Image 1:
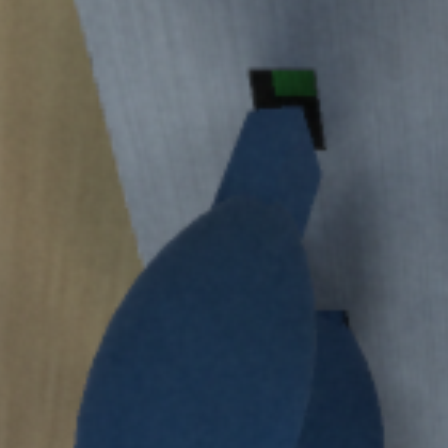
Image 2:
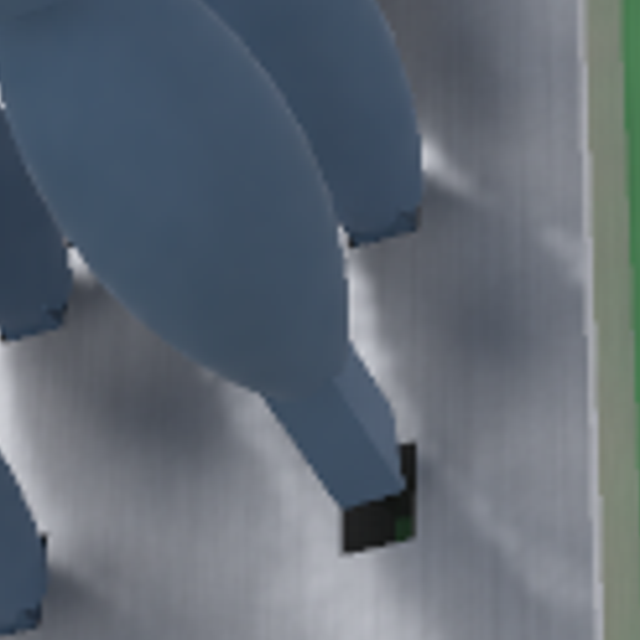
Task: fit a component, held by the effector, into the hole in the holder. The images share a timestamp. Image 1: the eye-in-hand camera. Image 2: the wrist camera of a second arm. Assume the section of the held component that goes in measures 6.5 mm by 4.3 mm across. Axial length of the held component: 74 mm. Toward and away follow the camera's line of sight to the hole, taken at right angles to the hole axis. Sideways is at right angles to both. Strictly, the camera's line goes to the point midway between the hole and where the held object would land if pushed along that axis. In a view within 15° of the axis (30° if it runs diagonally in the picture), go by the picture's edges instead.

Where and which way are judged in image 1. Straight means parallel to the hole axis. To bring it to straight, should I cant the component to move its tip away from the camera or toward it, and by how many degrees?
Tip away from the camera, 4°
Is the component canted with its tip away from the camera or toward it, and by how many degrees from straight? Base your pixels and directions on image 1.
Tip toward the camera, 4°
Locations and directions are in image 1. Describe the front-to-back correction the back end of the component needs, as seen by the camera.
Leaning toward the camera
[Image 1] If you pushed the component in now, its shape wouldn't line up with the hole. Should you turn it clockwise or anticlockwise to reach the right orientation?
Turn it clockwise.
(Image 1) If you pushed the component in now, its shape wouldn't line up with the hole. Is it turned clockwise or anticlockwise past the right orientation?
It's turned anticlockwise past it.
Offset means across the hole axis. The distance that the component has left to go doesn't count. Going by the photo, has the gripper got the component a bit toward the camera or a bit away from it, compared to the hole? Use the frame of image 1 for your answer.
A bit away from the camera, 1.7 mm.
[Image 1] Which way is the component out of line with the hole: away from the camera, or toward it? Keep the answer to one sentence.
It is out of line away from the camera.
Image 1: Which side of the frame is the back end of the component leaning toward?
Left
